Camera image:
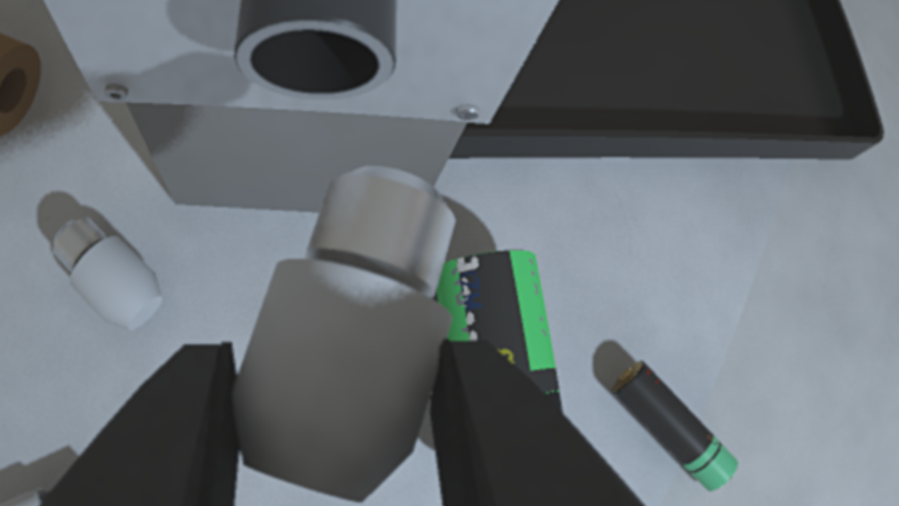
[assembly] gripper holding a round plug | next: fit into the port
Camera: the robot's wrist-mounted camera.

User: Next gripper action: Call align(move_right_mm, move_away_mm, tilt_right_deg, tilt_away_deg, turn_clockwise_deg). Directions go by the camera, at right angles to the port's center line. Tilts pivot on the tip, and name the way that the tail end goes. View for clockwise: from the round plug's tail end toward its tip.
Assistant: align(-10.8, -3.3, 15, 1, 0)
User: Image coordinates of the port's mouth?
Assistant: [314, 63]
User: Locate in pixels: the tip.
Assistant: [396, 188]
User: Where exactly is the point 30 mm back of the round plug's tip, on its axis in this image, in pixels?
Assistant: [321, 427]
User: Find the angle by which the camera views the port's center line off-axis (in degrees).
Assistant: 60 deg
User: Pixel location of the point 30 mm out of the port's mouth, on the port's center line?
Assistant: [299, 299]
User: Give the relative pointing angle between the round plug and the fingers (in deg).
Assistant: 40 deg
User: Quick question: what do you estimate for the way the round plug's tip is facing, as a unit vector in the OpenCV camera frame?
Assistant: [0.30, -0.90, 0.32]
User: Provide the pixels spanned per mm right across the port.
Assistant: 7.9
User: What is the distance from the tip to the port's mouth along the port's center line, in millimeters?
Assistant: 15.1 mm
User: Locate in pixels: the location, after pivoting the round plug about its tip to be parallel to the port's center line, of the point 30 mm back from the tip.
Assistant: [390, 439]
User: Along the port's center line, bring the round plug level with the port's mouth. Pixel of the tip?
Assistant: [398, 79]
